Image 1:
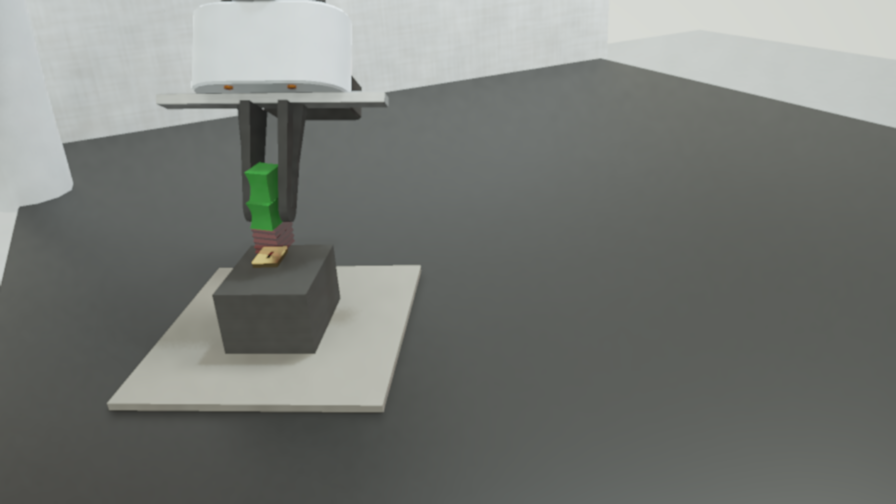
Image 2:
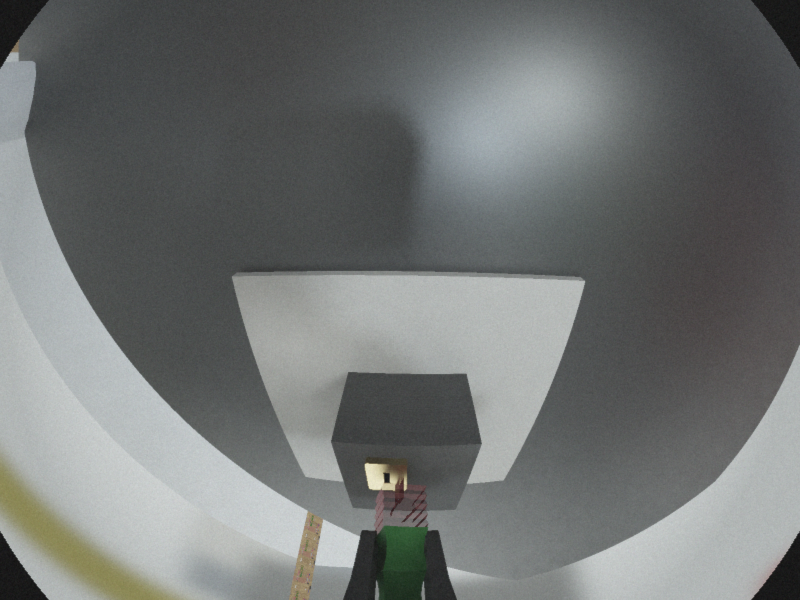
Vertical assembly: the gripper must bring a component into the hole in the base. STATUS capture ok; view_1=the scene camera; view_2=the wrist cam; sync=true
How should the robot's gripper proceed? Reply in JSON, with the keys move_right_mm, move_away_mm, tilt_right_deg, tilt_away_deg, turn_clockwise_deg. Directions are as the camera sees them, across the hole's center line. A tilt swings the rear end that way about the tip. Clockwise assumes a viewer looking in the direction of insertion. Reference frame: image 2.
{"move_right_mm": -4.6, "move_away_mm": -1.4, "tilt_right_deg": -2, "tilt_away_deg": -3, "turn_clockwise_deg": -12}
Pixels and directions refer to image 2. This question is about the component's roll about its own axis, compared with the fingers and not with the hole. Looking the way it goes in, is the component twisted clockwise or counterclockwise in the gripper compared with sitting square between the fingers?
It's twisted clockwise in the gripper.
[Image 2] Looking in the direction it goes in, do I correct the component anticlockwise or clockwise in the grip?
anticlockwise
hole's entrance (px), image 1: (270, 254)
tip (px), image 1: (276, 255)
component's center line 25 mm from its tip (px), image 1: (270, 215)
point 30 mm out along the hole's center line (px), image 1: (261, 205)
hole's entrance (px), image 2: (386, 478)
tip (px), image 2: (399, 481)
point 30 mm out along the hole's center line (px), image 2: (381, 554)
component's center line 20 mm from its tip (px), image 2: (399, 530)
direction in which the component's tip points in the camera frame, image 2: [0.00, -0.50, 0.87]
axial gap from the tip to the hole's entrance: 0 mm
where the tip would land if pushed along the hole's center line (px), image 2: (399, 480)
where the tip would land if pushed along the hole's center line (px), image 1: (277, 255)
